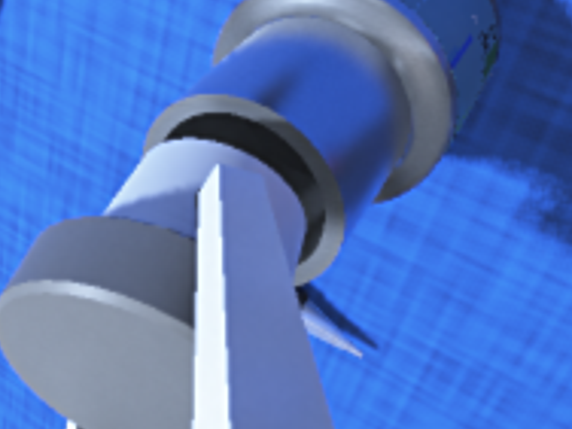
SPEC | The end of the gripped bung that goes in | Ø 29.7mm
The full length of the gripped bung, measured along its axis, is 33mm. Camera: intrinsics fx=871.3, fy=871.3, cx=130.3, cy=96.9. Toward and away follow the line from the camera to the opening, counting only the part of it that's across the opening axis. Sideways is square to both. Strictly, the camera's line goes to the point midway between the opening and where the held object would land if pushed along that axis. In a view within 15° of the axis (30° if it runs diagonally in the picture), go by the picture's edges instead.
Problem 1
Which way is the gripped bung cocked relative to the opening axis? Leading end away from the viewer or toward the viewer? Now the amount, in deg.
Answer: 8 degrees toward

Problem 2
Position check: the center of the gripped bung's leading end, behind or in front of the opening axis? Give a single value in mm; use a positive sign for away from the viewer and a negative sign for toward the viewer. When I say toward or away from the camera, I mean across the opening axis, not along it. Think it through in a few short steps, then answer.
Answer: Leading end at (219, 203), opening at (237, 195)
Gap along the axis ≈ 9.7 mm
Pushed straight in, it lands at (247, 172)
Its miss has a component of 23.8 px toward the viewer
Scale that way ≈ 4.58 px/mm
Offset = 23.8 / 4.58 = 5.2 mm
=> -5.2
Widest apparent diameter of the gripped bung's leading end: 178 px
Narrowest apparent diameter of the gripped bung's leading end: 105 px
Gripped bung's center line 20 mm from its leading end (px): (169, 309)
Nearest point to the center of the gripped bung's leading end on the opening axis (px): (209, 226)
